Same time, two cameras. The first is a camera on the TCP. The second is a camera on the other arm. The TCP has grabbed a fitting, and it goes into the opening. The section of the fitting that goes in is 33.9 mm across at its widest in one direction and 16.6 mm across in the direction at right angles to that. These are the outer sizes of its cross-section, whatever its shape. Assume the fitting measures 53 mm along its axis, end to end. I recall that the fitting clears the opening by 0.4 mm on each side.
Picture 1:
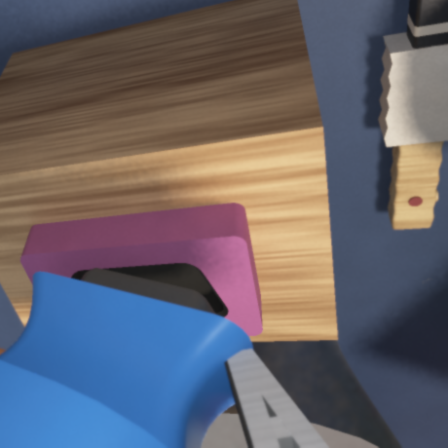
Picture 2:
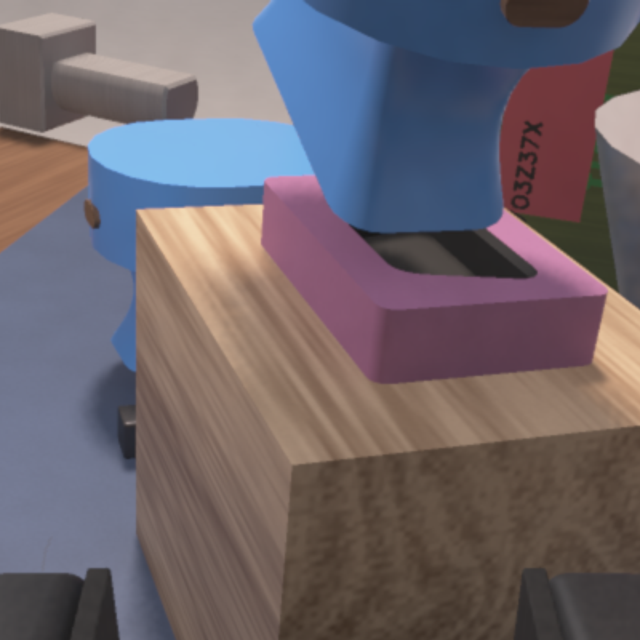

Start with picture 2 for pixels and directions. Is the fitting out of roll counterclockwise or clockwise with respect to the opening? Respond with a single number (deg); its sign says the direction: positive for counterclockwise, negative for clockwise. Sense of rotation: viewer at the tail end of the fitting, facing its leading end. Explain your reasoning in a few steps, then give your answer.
Across its leading end, its midline runs from [305, 154] to [413, 152]
Matched to the opening, that would run from [305, 154] to [413, 152]
So it's rolled about 0°
Answer: 0
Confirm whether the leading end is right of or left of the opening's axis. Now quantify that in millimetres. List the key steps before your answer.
Leading end at [360, 153], opening at [422, 230]
Gap along the axis ≈ 9.4 mm
Pushed straight in, it lands at [354, 219]
Its miss has a component of 69.2 px left
Scale that way ≈ 7.16 px/mm
Offset = 69.2 / 7.16 = 9.7 mm
Answer: 9.7 mm left
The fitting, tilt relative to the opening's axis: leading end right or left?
Left
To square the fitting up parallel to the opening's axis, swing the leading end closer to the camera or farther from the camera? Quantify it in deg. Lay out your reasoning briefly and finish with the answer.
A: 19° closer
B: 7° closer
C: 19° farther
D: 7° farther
If it were straight, the fitting would be seen about 74° from end-on
It's seen about 55° from end-on
Its tail end leans 74 - 55 = 19° closer to the camera, so its leading end points farther from the camera
Answer: A
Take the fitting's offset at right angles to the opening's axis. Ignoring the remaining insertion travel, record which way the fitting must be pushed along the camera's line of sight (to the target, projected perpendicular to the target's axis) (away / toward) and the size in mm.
Toward, 1.5 mm
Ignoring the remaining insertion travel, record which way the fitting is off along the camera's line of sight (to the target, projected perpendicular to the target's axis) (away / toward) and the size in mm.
Away, 1.5 mm
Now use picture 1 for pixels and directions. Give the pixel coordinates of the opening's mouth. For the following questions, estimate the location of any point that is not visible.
[140, 295]
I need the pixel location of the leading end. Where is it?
[151, 303]
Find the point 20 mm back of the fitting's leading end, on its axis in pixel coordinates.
[106, 384]
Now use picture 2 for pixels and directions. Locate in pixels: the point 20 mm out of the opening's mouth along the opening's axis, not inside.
[441, 84]
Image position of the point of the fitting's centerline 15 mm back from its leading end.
[387, 56]
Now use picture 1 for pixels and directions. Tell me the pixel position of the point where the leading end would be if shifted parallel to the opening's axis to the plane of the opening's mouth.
[155, 269]
